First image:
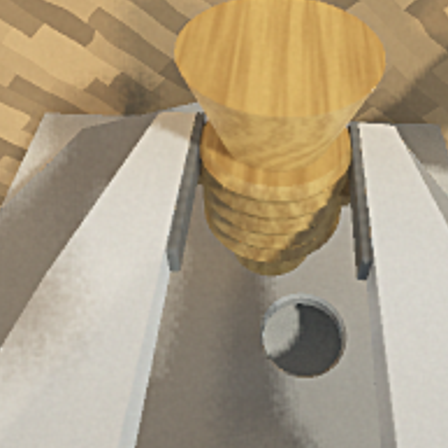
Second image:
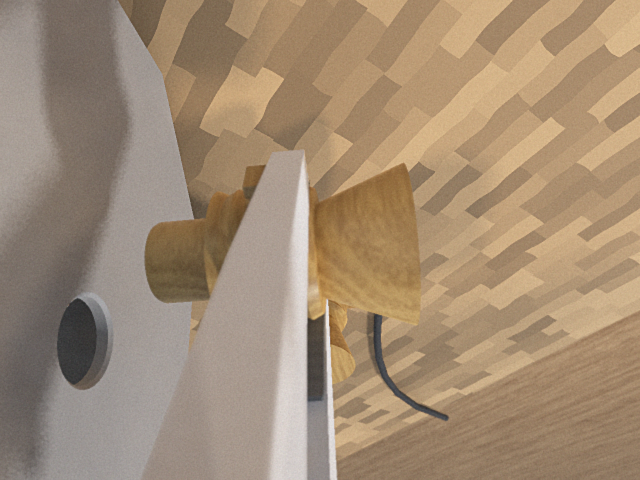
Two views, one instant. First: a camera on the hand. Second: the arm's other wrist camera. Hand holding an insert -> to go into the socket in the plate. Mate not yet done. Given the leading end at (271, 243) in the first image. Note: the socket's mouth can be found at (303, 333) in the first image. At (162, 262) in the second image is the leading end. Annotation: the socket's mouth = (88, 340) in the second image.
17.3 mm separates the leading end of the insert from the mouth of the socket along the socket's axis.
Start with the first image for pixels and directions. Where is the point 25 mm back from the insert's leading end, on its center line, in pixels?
(274, 176)
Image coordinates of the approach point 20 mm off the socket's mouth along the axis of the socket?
(309, 292)
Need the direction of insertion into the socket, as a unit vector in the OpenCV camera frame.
[-0.06, 0.72, 0.69]
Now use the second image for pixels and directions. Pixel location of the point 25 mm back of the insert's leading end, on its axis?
(265, 254)
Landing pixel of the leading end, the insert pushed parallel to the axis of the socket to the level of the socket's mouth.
(93, 267)
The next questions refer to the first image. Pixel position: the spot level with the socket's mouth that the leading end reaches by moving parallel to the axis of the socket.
(268, 280)
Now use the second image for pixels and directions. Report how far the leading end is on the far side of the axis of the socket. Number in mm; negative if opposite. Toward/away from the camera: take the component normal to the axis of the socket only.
2.3
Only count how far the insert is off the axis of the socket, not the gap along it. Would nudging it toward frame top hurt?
Yes
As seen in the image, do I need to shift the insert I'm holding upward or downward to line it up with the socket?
downward
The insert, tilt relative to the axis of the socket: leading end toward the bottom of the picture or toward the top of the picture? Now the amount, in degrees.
down, 1°
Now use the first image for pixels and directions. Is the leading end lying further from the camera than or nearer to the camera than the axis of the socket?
further
